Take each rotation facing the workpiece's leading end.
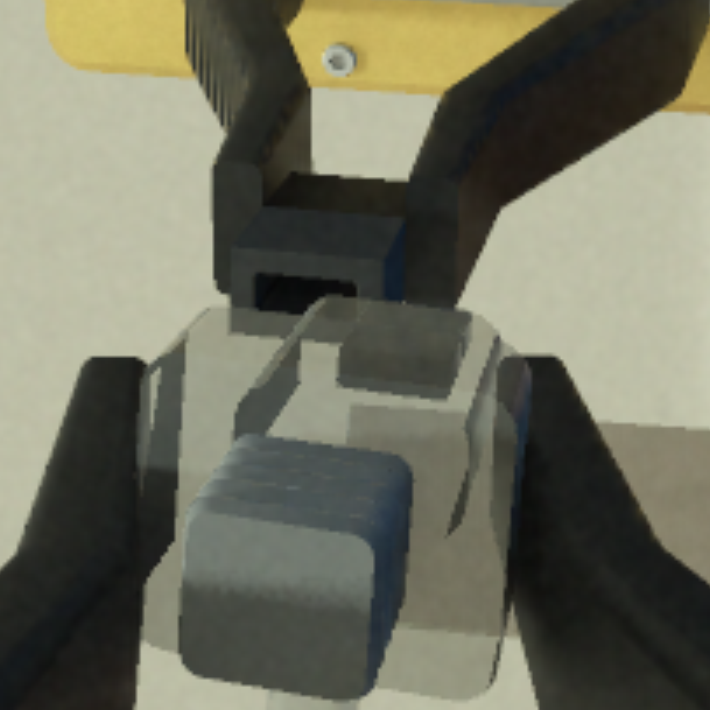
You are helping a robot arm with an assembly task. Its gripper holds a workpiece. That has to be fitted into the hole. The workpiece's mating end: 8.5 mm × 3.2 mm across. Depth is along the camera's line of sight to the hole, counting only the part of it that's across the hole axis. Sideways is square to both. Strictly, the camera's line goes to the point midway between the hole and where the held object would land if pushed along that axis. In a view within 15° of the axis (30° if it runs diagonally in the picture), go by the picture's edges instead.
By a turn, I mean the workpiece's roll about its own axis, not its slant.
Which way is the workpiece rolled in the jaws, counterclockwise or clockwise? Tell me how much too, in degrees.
counterclockwise, 4°

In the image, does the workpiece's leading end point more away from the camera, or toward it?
away
